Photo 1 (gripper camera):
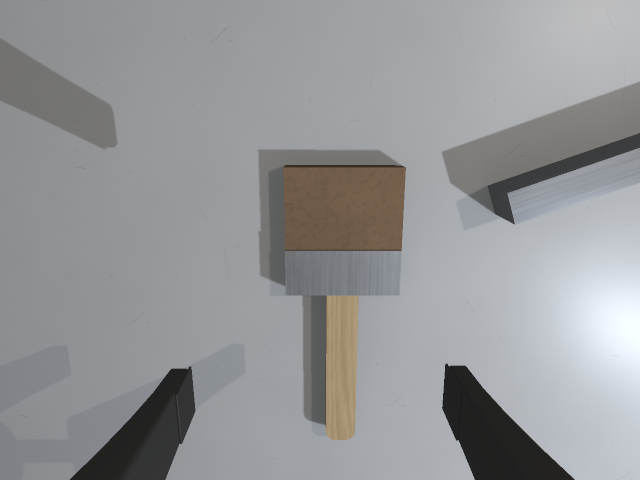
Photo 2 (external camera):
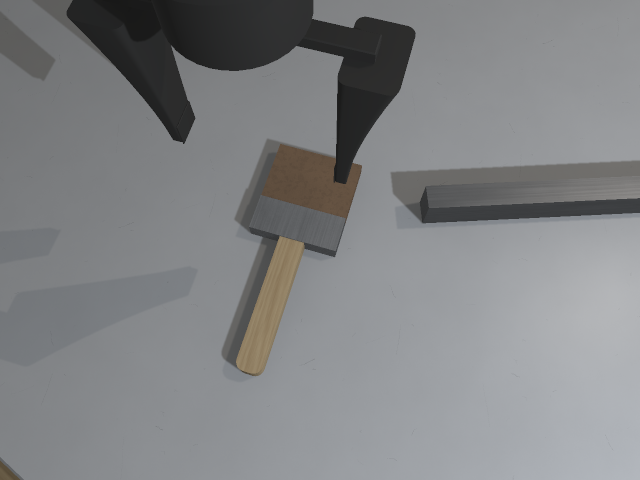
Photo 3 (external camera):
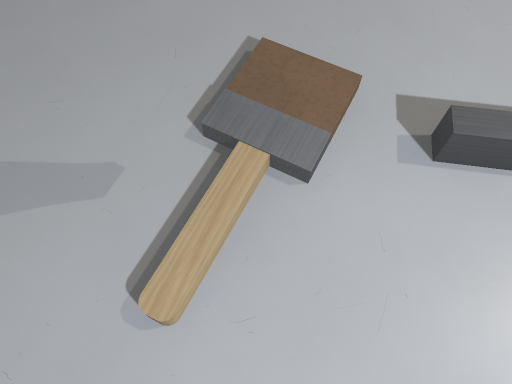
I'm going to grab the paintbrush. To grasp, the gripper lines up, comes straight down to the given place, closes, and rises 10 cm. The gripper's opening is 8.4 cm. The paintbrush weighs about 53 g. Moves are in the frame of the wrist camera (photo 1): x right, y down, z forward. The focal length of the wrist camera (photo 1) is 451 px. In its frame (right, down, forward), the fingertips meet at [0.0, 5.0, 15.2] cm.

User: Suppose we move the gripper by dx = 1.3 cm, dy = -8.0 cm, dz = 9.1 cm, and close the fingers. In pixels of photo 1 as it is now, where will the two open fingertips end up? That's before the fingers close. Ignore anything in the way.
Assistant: [264, 184] and [420, 183]

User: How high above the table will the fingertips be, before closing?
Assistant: 0.7 cm

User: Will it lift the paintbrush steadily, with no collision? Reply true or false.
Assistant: true
